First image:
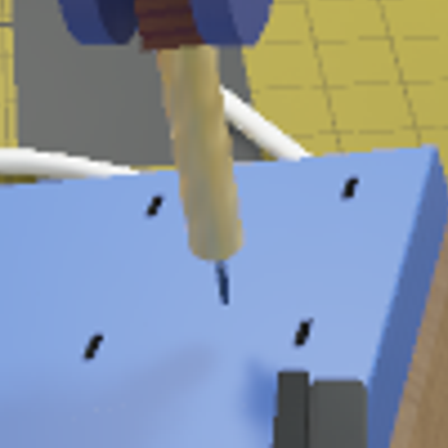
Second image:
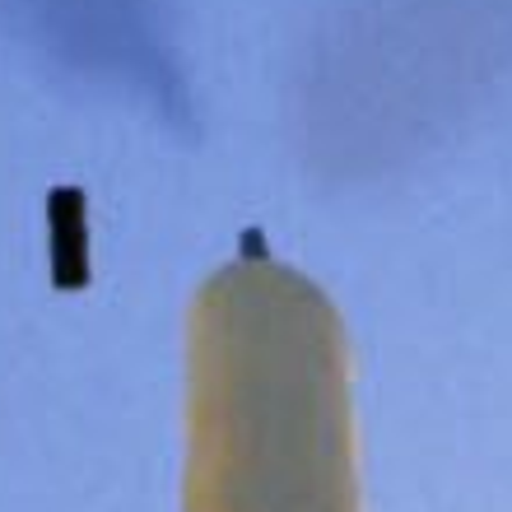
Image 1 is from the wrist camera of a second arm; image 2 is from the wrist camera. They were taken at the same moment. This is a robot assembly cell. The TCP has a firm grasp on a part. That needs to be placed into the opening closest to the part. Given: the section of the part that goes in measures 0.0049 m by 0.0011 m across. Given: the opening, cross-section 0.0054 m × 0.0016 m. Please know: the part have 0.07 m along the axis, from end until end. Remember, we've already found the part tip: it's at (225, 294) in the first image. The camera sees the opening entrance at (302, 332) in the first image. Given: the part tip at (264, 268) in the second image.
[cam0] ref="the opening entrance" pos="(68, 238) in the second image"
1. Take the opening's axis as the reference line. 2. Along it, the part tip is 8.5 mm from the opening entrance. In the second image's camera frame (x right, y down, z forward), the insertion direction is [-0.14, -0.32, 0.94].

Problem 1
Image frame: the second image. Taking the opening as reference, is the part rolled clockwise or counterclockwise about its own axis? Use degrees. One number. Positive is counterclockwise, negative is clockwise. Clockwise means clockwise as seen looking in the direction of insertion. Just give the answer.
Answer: 16
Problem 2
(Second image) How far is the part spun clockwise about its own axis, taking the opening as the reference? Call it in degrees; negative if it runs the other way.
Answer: -16
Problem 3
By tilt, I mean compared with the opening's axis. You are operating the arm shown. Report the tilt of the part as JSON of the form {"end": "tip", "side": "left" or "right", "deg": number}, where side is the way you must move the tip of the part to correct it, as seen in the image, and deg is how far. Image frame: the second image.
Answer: {"end": "tip", "side": "left", "deg": 9}
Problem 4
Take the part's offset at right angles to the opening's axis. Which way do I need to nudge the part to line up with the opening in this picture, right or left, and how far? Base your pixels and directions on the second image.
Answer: Left, 8.9 mm
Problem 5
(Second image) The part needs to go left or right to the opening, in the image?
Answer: Left
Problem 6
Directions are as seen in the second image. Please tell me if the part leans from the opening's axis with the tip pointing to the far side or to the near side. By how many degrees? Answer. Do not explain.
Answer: near side, 1°
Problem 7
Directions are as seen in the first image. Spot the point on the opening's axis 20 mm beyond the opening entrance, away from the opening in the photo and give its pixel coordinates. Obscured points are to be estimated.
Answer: (264, 221)
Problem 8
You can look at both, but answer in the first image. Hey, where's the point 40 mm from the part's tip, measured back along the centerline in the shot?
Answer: (185, 45)
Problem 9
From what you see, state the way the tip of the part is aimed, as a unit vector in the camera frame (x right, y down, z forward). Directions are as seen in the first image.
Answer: [0.10, 0.82, 0.56]
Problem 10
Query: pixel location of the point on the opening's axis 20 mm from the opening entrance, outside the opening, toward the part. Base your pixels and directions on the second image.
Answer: (111, 392)
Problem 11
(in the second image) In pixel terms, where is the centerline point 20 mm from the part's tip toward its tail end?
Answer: (271, 463)
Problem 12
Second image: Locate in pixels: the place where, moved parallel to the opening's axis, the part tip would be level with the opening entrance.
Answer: (239, 209)
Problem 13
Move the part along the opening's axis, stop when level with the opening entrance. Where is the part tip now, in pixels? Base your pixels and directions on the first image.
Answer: (241, 340)
